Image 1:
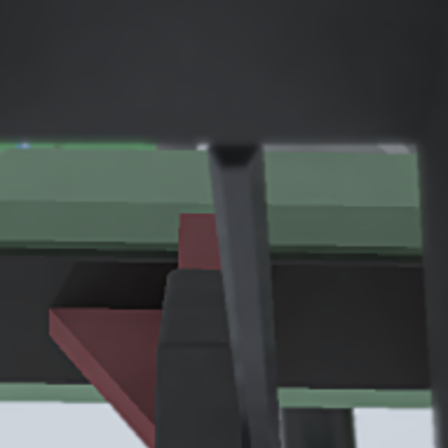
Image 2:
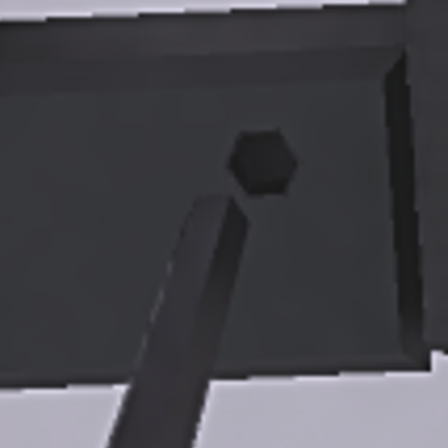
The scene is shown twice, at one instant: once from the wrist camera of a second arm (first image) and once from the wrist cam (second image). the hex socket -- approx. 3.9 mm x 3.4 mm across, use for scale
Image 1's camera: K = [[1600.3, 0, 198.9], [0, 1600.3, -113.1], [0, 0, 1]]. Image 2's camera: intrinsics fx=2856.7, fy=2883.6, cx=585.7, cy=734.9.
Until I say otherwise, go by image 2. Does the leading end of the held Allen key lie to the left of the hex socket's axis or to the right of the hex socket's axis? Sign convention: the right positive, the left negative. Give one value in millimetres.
-1.4

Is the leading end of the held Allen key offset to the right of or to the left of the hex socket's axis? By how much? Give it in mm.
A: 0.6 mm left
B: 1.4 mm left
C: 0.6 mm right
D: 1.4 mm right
B

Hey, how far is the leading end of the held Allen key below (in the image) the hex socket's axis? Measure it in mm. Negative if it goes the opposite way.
0.5

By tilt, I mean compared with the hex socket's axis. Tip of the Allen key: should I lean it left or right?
Right.

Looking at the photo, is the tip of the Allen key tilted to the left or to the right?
To the left.

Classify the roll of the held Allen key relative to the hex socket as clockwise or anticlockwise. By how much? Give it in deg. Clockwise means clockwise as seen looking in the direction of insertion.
0 deg
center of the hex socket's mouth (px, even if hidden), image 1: (258, 57)
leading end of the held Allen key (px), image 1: (234, 147)
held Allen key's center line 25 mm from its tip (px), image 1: (248, 297)
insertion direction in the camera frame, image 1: [-0.03, -0.58, -0.82]
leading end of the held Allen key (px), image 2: (216, 223)
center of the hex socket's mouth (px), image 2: (262, 165)
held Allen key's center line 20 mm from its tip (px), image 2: (187, 321)
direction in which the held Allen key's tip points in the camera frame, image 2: [-0.05, -0.38, 0.92]
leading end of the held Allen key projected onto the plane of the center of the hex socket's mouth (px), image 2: (237, 175)
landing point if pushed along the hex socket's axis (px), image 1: (232, 49)

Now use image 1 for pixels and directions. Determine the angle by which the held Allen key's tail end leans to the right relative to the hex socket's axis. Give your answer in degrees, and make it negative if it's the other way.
2

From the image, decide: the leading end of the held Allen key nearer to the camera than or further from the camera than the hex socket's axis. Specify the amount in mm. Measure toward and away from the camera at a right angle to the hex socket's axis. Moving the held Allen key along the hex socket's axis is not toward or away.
0.5 mm further
